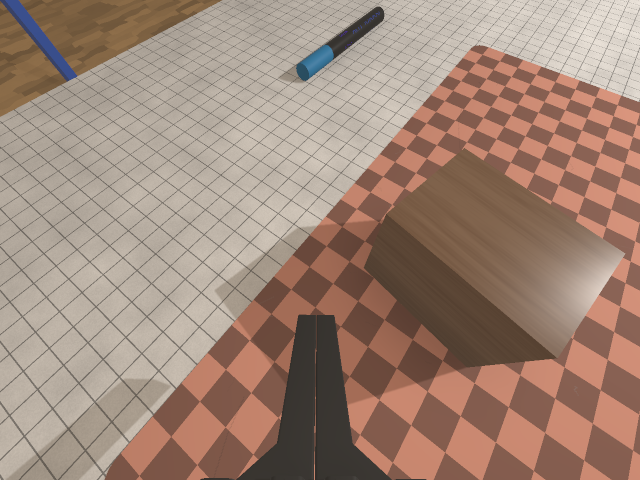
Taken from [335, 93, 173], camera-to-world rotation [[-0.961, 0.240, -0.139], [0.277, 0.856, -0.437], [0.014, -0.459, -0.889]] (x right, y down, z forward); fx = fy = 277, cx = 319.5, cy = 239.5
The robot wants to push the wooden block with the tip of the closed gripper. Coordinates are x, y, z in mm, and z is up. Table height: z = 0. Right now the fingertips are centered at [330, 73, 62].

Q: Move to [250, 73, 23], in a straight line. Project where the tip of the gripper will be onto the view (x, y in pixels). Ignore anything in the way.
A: [453, 297]

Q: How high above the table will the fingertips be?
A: 23 mm

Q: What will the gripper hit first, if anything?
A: The wooden block

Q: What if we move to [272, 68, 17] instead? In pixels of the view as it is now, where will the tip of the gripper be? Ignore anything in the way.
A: [410, 301]

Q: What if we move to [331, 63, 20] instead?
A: [307, 321]

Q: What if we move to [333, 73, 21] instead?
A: [309, 340]

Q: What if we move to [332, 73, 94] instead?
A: [307, 305]

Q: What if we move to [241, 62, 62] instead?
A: [496, 244]

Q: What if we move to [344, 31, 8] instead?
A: [275, 281]

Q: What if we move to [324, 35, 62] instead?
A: [304, 237]
